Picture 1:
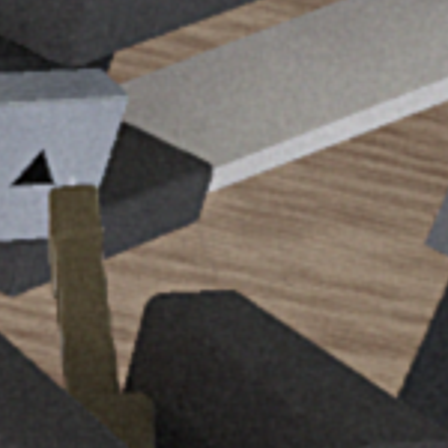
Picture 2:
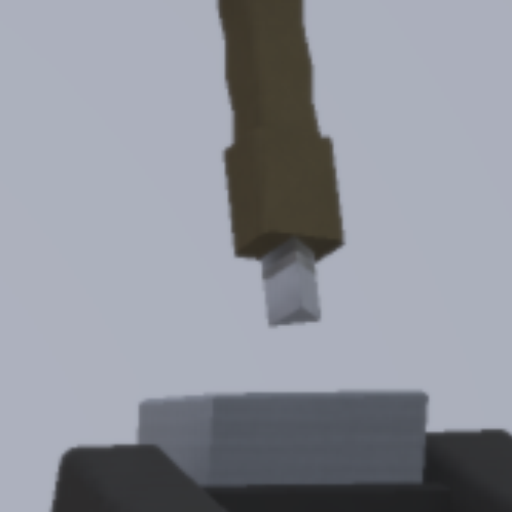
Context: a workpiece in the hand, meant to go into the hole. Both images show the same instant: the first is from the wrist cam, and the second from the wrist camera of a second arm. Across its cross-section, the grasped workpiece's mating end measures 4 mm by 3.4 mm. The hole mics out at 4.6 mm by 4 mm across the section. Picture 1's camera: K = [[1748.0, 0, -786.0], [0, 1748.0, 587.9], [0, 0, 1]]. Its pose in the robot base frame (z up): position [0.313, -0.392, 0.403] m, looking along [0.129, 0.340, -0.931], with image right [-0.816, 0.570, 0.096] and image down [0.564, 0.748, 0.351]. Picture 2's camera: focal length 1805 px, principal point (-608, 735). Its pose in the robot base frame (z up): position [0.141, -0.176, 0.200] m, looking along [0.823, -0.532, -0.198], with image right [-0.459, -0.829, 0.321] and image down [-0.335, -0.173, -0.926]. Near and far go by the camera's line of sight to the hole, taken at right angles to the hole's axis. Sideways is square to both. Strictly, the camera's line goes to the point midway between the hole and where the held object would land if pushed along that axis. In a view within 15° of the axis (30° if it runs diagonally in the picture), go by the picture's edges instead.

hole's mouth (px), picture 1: (35, 173)
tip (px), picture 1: (69, 191)
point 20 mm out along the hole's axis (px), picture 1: (121, 267)
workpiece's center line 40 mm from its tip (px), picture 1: (92, 400)
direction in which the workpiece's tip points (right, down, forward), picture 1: [0.30, -0.62, 0.72]
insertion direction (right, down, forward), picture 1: [-0.07, -0.65, 0.76]
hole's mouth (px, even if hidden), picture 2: (276, 395)
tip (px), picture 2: (297, 318)
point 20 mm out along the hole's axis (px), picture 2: (291, 145)
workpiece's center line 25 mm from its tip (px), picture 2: (265, 46)
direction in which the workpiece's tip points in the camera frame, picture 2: [0.00, 0.98, -0.22]
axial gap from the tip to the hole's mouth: 6.2 mm
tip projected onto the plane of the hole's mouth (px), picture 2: (292, 394)
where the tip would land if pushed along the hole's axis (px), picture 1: (44, 164)
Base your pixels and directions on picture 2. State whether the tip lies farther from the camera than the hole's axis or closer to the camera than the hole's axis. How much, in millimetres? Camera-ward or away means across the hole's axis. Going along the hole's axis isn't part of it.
closer, 0.2 mm
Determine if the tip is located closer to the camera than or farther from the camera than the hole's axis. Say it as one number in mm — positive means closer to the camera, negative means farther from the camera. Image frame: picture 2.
0.2
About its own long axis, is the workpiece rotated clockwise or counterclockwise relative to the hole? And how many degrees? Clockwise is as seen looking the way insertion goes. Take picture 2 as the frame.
counterclockwise, 15 degrees
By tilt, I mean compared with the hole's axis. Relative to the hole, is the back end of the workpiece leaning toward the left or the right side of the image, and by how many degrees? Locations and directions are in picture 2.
Toward the left side, 8 degrees
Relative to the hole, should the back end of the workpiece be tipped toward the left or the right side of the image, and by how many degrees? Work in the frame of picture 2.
Toward the right side, 8 degrees
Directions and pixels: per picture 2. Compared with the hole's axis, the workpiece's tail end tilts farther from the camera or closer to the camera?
farther
